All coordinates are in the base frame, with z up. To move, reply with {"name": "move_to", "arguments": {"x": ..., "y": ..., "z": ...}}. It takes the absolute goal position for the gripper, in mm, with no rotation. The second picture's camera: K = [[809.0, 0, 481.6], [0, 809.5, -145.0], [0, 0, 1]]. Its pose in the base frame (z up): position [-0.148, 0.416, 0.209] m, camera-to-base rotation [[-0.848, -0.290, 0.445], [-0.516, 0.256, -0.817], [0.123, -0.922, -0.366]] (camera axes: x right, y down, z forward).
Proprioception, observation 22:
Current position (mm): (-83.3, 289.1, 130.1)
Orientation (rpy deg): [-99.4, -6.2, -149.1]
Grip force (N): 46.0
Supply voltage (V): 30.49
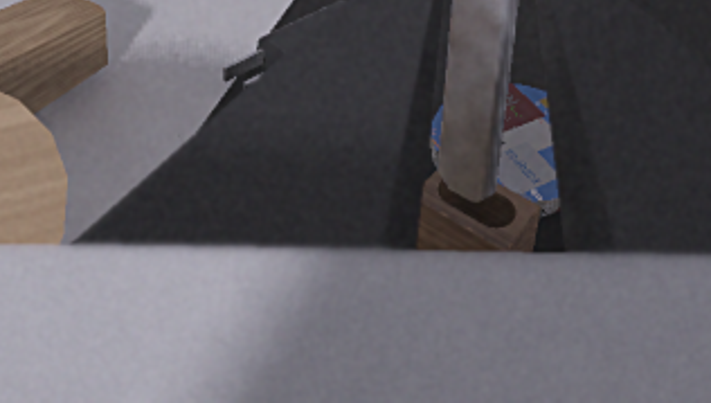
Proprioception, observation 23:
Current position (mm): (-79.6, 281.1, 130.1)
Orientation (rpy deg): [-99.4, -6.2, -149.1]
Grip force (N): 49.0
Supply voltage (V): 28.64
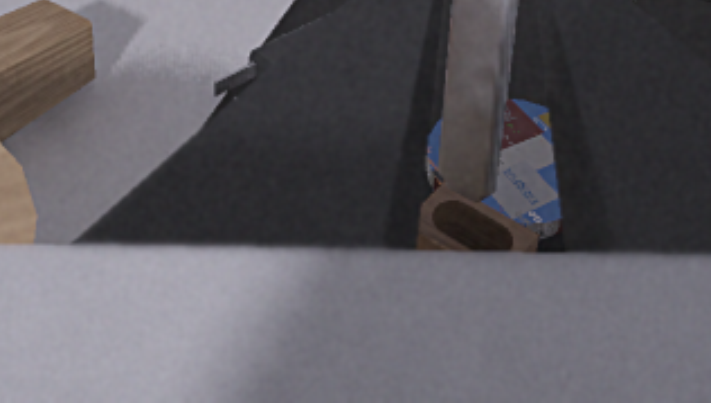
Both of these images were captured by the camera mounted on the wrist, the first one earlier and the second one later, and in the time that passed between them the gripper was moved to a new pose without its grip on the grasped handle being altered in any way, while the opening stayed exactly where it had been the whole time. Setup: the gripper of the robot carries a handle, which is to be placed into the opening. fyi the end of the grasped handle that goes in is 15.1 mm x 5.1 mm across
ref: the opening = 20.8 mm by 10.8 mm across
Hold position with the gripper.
{"name": "move_to", "arguments": {"x": -79.6, "y": 281.1, "z": 130.1}}
